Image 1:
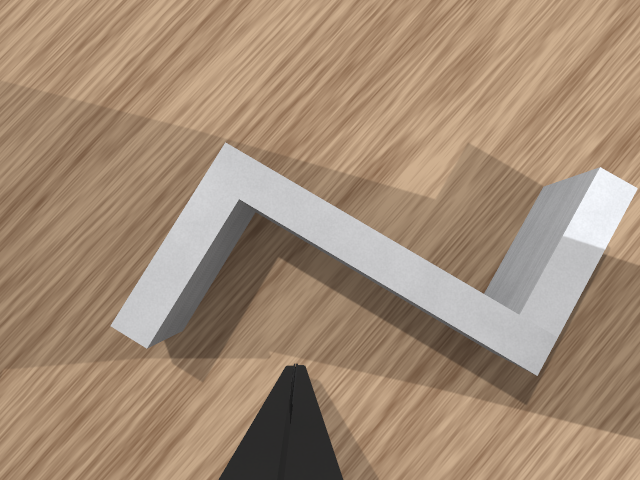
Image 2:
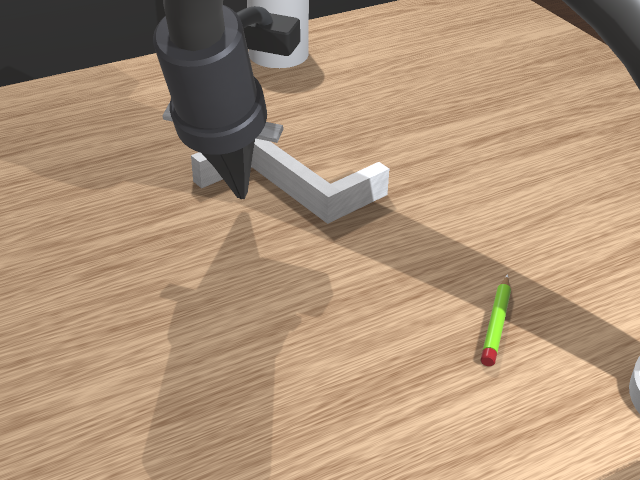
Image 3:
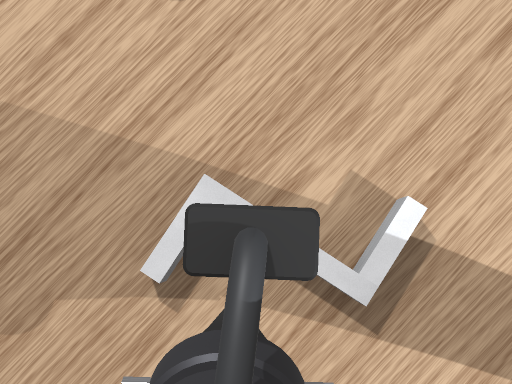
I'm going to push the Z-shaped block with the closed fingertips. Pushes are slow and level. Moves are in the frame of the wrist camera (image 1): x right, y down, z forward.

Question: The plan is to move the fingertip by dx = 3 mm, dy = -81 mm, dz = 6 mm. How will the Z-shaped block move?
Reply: It slides, and turns clockwise by about 15° (seen from above).

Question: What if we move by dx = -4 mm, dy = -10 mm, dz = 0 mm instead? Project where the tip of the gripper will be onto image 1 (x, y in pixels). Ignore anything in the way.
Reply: [286, 347]
